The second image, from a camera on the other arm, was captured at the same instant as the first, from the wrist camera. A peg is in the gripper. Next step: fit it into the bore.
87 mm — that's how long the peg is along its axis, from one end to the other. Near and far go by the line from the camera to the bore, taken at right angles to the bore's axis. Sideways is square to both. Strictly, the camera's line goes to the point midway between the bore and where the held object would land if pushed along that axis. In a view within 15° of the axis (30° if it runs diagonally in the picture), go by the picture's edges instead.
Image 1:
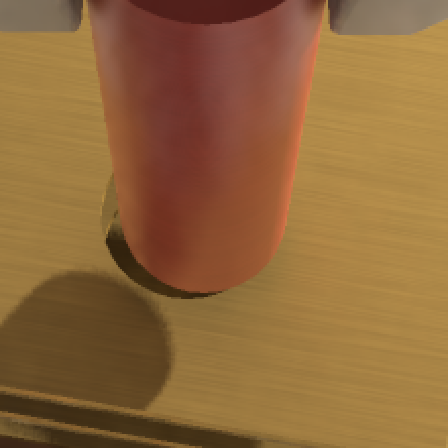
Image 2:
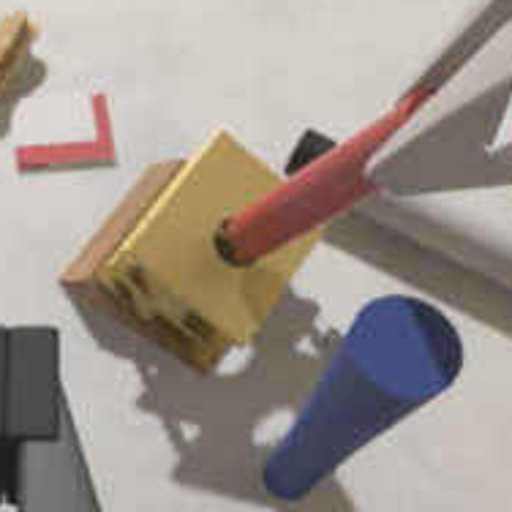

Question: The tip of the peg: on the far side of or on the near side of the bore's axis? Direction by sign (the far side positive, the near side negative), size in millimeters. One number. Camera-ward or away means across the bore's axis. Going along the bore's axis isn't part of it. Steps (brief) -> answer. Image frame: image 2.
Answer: Image 2: leading end at (252, 234), bore at (238, 242)
Image 1: leading end at (203, 211), bore at (187, 214)
Let g be the gap along the axis, d the offset away from image 2's camera, and s the offset downward in image 2
s ≈ 0.5 mm
In image 2 it looks 4.9 mm out along the axis: 0.54 g + 0.84 d = 4.9
In image 1 it looks 1.6 mm across the axis (right is positive): 0.93 d - 0.36 s = 1.6
Solving: g = 6.1 mm, d = 1.9 mm
=> +1.9

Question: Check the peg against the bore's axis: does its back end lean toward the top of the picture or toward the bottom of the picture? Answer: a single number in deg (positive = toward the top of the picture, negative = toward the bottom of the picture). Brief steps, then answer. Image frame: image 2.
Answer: Leading end at (252, 234)
50 mm back along its center line: (345, 177)
If it were straight, that would be at (340, 169)
The difference has a component of 9.4 px toward the bottom of the picture
At about 3.87 px/mm, that's 9.4 / 3.87 = 2.4 mm
Its back end leans asin(2.4 / 50) = 3° that way, so its leading end points toward the top of the picture
=> -3

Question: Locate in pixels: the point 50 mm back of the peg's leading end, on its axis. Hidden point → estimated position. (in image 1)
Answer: (205, 67)

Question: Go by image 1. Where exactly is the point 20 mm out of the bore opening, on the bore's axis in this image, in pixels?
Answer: (191, 158)

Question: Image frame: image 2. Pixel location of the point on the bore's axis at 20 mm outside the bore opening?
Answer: (268, 220)

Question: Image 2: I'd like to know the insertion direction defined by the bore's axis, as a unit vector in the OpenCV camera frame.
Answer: [-0.25, 0.28, 0.93]

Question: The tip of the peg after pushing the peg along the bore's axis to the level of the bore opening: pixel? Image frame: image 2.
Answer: (243, 240)

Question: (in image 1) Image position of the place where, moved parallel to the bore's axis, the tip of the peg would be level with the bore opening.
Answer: (202, 226)

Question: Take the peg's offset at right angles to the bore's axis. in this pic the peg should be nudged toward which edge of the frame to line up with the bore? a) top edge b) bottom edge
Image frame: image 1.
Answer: a
